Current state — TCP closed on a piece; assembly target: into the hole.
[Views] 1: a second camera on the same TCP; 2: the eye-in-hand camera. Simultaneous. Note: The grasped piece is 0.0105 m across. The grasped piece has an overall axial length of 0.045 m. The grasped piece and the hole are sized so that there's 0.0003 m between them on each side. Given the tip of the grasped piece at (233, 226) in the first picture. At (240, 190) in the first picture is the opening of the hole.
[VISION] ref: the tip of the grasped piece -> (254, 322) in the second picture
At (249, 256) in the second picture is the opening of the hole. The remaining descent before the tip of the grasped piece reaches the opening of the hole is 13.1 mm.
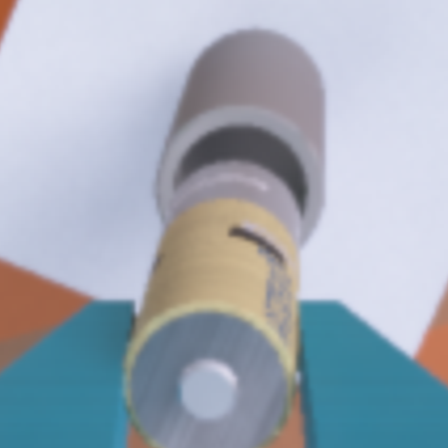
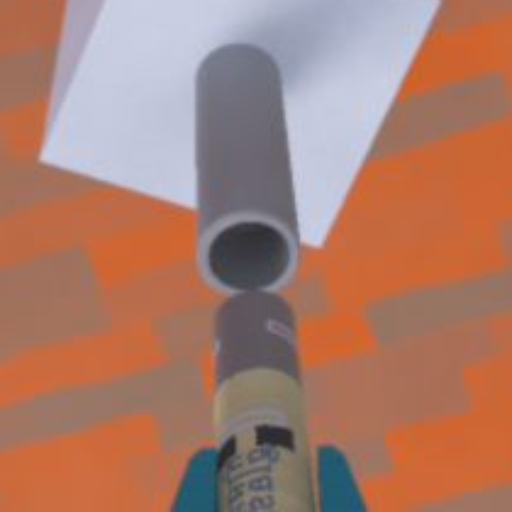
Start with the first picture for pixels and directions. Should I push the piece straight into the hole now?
Yes. It's lined up and straight, so slide it straight in.
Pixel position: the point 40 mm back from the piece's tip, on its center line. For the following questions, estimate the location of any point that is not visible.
(211, 369)
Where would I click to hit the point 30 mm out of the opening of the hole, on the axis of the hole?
(226, 277)
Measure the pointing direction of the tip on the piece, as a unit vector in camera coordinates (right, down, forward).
[0.04, -0.22, 0.97]
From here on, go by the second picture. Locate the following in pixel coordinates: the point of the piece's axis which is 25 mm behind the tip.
(264, 477)
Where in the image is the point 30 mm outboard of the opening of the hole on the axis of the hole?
(259, 422)
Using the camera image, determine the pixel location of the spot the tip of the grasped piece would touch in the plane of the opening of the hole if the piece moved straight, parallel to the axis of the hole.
(249, 255)
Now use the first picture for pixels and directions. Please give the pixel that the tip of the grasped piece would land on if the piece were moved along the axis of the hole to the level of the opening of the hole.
(238, 192)
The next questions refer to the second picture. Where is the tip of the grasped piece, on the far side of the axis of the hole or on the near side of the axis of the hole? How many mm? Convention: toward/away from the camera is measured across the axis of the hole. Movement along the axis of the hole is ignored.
Near side, 0.1 mm
